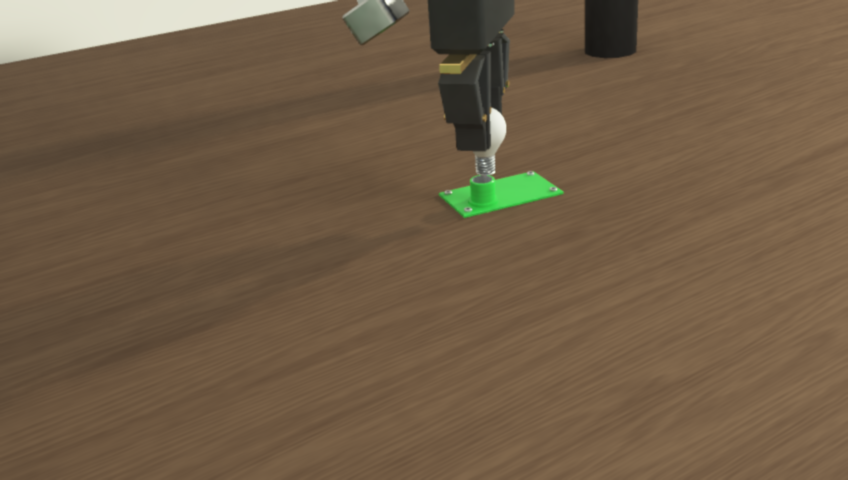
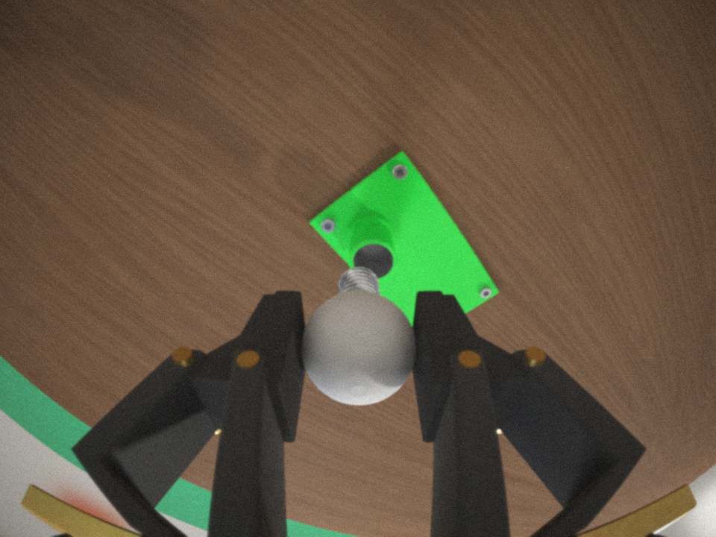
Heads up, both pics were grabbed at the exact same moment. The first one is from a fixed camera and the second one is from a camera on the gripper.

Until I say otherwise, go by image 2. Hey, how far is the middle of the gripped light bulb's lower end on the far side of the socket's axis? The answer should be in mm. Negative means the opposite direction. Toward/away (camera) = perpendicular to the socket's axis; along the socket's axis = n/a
3.7

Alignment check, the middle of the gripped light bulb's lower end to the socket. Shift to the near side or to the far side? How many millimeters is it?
3.7 mm to the near side

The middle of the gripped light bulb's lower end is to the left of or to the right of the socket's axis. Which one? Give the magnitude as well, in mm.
5.3 mm left

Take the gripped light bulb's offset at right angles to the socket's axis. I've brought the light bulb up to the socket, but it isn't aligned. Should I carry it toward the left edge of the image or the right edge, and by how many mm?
The right edge, 5.3 mm

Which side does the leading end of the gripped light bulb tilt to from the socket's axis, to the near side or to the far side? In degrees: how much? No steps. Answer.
0°
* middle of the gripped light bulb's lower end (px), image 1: (485, 172)
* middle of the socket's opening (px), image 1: (482, 179)
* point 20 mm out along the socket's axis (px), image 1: (481, 153)
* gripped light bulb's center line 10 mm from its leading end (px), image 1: (485, 158)
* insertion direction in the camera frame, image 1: [0.07, 0.89, 0.45]
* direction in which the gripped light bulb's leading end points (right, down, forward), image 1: [0.07, 0.89, 0.45]
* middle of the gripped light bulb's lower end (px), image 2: (358, 283)
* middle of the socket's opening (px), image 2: (373, 262)
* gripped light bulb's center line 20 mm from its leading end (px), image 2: (358, 320)
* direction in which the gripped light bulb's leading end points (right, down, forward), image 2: [0.00, -0.51, 0.86]
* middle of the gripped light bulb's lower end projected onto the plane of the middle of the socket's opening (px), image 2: (358, 271)
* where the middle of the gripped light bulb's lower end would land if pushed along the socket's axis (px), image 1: (486, 182)
